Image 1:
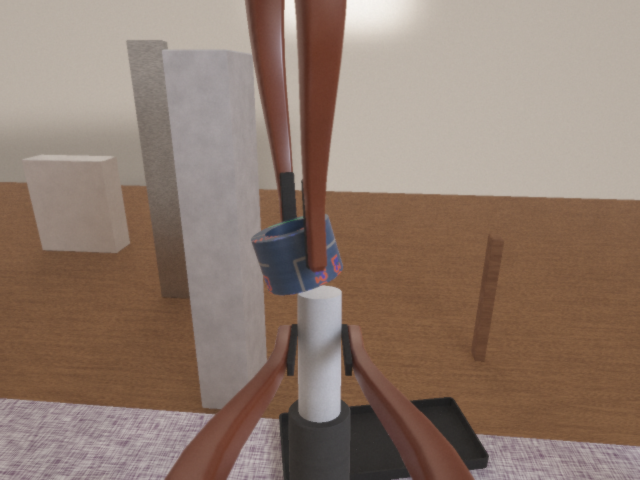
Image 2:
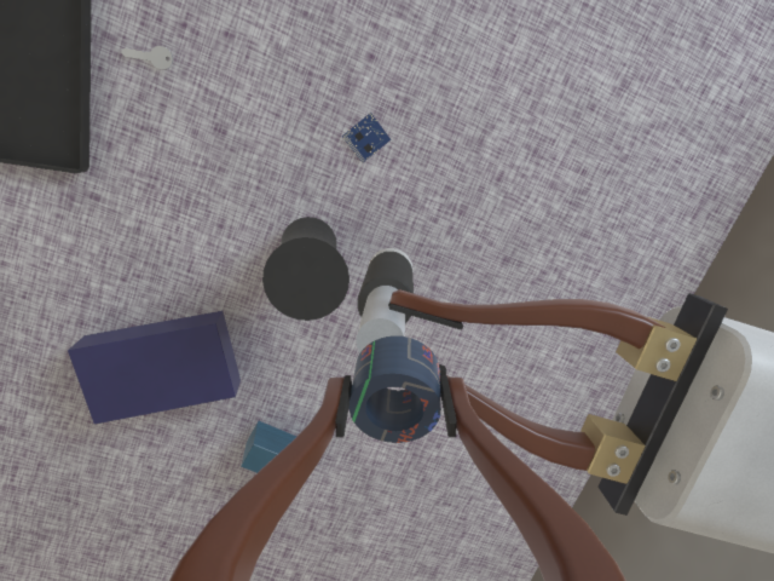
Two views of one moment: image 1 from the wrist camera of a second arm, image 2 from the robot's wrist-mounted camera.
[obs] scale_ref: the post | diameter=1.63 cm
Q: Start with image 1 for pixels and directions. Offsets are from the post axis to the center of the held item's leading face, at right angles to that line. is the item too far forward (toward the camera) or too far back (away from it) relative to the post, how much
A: too far forward, 7 mm
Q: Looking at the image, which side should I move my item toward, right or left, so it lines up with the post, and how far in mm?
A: Right, 5 mm
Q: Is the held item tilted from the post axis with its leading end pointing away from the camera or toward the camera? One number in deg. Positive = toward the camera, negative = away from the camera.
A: -3.5
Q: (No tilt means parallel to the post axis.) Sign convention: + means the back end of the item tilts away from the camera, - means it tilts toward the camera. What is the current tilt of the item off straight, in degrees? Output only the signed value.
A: -3.5
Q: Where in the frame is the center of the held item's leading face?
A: [305, 277]
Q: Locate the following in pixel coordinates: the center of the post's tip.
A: [319, 292]
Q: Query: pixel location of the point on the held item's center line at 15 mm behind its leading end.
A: [292, 237]
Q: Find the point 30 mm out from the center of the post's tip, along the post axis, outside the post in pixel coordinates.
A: [319, 210]
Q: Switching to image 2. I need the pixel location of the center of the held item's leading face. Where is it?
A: [397, 369]
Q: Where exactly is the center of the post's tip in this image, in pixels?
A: [380, 341]
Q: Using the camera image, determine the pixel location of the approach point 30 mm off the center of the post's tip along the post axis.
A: [375, 376]
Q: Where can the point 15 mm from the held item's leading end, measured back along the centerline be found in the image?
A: [395, 401]
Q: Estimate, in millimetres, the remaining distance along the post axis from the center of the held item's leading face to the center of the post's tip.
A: 8 mm
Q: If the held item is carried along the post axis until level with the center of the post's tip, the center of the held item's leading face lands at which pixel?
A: [397, 361]
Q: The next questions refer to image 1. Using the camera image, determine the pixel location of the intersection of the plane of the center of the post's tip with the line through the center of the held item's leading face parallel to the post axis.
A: [305, 298]
